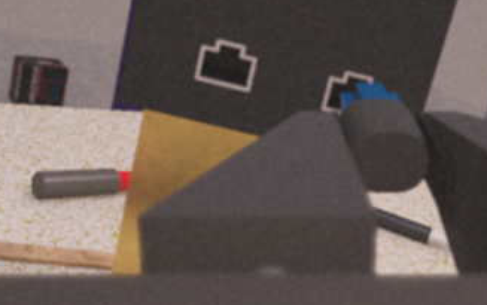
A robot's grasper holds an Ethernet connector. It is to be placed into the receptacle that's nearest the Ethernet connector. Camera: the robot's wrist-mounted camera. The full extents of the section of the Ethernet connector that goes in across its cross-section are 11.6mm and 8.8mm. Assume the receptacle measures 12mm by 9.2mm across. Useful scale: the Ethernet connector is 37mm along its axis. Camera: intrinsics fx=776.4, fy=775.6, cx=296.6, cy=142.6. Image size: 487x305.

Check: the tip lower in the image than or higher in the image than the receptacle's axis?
higher

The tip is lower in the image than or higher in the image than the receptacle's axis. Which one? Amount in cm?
0.5 cm higher

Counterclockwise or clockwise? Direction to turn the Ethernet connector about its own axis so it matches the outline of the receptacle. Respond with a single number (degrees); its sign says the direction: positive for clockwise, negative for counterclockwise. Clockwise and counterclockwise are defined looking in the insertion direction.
14.0

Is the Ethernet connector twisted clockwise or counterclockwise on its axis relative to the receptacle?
counterclockwise
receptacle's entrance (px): [352, 99]
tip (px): [368, 107]
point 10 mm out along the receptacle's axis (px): [355, 109]
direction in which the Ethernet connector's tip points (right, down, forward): [0.00, -0.29, 0.96]
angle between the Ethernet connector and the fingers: 0.0°
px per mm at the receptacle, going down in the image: 3.9

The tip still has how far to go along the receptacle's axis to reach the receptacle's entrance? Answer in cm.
Unclear from nearly end-on: roughly 1.9 to 3.9 cm. A look from the side would help.
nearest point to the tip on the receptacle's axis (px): [361, 130]
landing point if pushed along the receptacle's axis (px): [358, 80]
